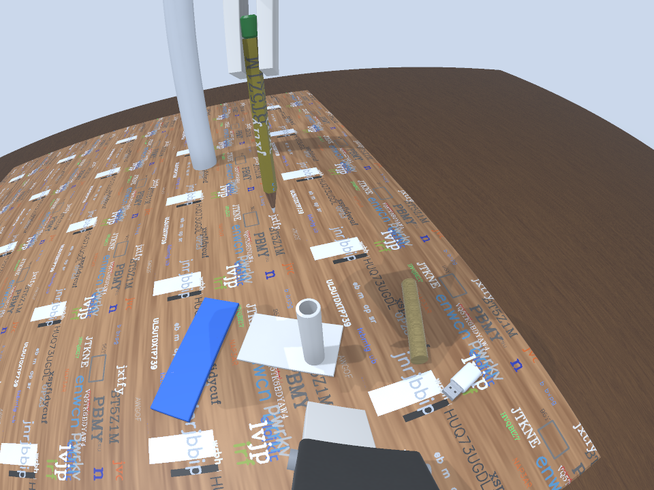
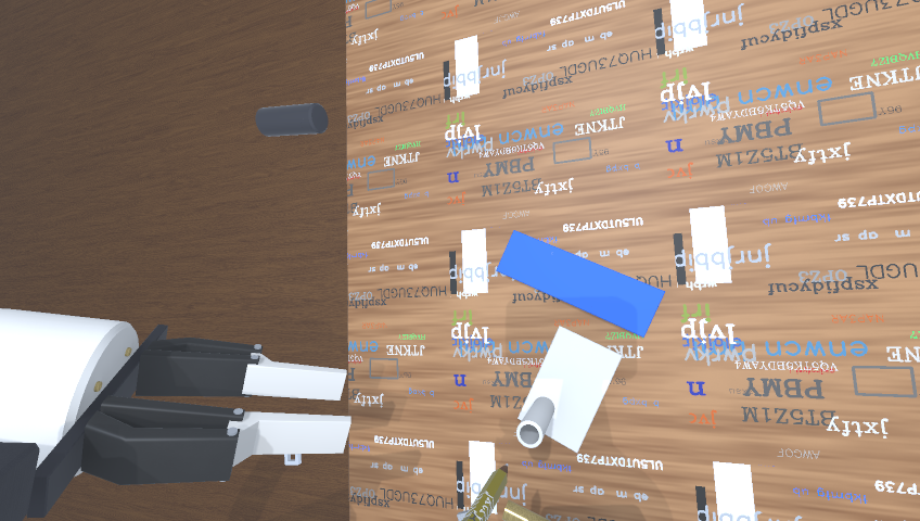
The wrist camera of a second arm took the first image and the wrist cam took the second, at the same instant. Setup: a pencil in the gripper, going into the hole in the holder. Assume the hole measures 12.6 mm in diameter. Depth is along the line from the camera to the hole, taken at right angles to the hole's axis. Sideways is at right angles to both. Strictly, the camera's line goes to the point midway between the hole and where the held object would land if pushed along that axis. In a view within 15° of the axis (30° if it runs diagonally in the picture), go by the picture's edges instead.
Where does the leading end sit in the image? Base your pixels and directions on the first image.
(274, 212)

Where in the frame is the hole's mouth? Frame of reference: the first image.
(308, 307)

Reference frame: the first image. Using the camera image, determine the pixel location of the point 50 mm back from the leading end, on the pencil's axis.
(260, 123)

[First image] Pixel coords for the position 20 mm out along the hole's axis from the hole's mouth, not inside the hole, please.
(305, 288)

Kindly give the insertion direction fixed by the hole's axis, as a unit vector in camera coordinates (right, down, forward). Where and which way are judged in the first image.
[0.04, 0.75, 0.66]

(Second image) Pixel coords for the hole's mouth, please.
(529, 434)

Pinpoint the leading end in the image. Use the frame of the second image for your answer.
(507, 464)

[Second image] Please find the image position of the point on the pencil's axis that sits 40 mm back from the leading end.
(482, 506)

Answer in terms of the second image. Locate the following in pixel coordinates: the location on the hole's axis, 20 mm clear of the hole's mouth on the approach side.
(523, 445)

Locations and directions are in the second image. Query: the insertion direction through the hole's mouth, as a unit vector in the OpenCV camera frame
[0.34, 0.08, 0.94]

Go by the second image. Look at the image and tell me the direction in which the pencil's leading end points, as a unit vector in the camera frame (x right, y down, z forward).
[0.34, 0.08, 0.94]

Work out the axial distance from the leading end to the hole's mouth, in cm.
7.91 cm

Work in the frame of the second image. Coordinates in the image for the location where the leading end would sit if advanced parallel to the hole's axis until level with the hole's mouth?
(534, 416)

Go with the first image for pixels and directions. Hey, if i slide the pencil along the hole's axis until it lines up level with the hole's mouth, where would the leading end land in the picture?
(290, 307)

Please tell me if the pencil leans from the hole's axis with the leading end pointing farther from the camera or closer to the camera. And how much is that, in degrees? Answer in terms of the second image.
0°

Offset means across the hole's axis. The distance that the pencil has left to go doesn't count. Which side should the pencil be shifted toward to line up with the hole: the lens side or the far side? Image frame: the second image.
the far side
